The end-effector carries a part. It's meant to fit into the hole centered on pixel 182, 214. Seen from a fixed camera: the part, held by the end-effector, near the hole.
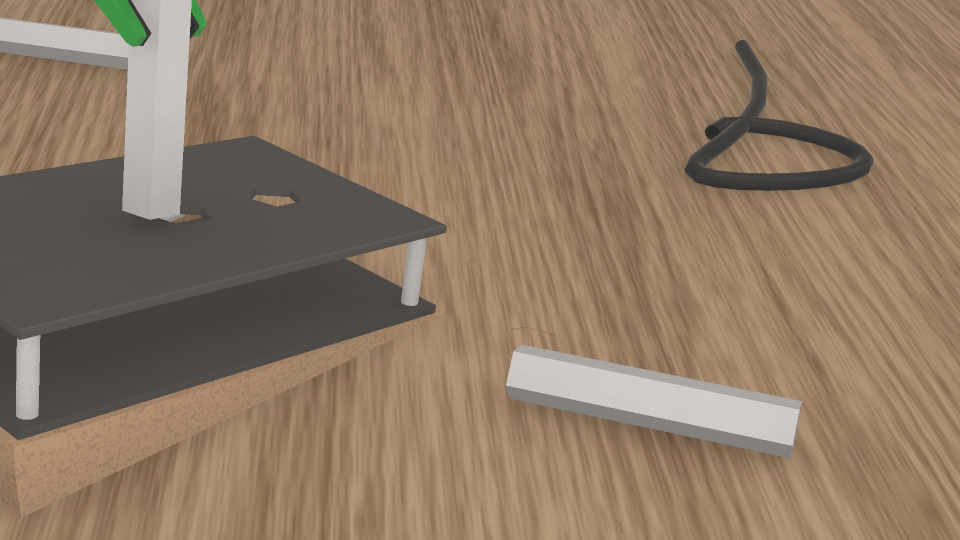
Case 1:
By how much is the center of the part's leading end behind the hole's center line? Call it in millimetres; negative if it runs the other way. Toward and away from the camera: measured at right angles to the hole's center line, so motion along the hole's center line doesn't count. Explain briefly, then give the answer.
Tip at [151, 209], hole at [182, 214]
Gap along the axis ≈ 4.2 mm
Pushed straight in, it lands at [150, 224]
Its miss has a component of 11.4 px toward the viewer
Scale that way ≈ 1.37 px/mm
Offset = 11.4 / 1.37 = 8.3 mm
Answer: -8.3
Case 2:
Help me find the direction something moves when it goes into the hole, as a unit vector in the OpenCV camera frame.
[-0.14, 0.92, 0.38]
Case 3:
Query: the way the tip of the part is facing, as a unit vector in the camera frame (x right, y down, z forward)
[-0.13, 0.92, 0.37]
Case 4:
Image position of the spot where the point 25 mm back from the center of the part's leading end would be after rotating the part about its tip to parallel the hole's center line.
[156, 118]
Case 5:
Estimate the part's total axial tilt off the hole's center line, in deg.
0
